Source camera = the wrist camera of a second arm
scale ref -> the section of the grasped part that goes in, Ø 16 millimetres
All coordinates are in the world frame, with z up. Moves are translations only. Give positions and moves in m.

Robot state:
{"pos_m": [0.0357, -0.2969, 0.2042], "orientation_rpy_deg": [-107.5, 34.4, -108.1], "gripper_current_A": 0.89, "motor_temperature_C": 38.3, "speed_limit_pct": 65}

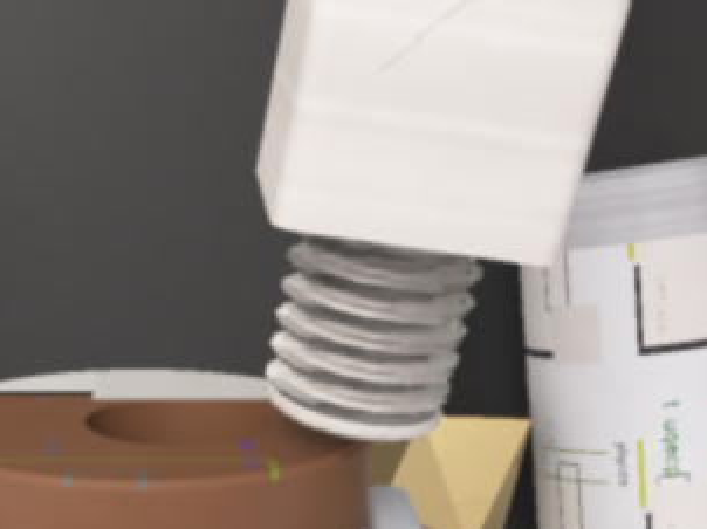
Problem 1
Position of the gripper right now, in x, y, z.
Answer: [0.0357, -0.2969, 0.2042]
